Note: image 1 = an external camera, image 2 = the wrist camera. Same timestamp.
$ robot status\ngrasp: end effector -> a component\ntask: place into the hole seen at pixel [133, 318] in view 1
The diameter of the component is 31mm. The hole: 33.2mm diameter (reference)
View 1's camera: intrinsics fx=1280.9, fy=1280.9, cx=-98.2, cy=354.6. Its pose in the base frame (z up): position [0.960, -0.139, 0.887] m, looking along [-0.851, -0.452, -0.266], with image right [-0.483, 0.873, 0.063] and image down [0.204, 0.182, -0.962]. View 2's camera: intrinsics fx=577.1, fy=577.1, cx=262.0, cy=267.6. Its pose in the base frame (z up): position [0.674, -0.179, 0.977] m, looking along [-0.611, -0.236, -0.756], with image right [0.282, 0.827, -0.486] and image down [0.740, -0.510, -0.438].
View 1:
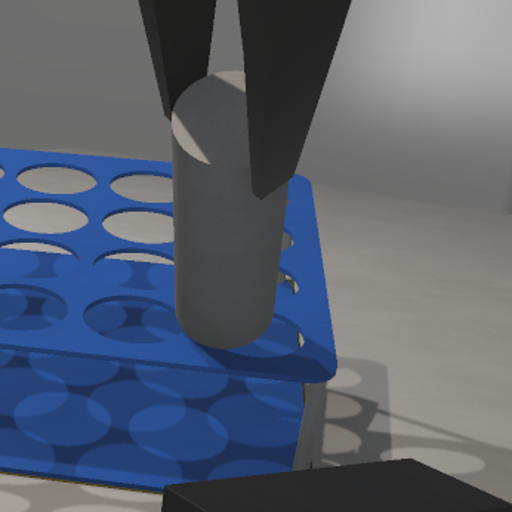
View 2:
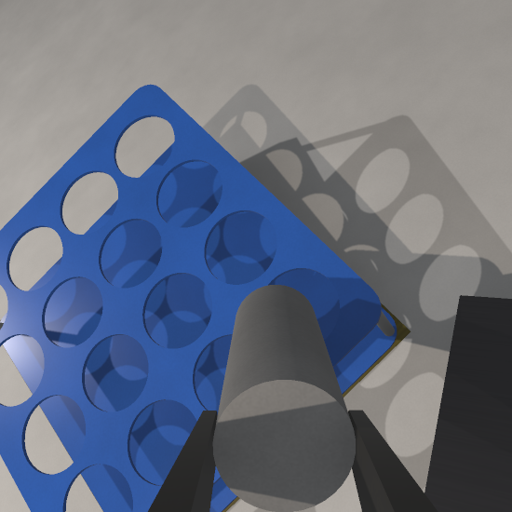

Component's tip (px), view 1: (224, 306)
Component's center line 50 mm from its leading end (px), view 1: (228, 219)
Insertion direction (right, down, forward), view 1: [-0.01, 0.86, 0.50]
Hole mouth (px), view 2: (230, 375)
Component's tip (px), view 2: (275, 324)
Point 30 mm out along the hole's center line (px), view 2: (197, 366)
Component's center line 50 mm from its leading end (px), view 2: (278, 370)
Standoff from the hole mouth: 8.6 mm
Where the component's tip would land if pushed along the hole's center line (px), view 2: (282, 328)
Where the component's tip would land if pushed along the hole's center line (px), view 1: (220, 329)

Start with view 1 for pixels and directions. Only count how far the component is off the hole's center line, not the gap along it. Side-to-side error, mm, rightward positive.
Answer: 28.1 mm

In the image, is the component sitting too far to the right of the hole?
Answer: Yes

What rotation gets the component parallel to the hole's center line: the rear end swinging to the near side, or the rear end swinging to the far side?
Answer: Far side

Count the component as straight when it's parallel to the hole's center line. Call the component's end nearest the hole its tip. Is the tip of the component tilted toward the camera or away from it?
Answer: away

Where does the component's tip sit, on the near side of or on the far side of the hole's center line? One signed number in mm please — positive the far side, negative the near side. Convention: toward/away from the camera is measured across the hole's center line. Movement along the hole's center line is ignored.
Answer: -0.6

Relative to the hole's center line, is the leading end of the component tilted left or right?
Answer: Right

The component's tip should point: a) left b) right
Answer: a

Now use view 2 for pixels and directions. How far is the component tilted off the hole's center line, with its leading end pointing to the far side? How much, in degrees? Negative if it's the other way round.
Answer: 29

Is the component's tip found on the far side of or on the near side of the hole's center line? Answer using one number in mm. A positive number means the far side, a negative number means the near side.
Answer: -12.8

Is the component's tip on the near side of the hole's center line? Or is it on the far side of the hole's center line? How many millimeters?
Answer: Near side, 12.8 mm

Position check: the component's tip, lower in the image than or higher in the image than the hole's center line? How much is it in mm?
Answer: Higher, 25.0 mm

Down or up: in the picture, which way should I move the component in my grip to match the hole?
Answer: down
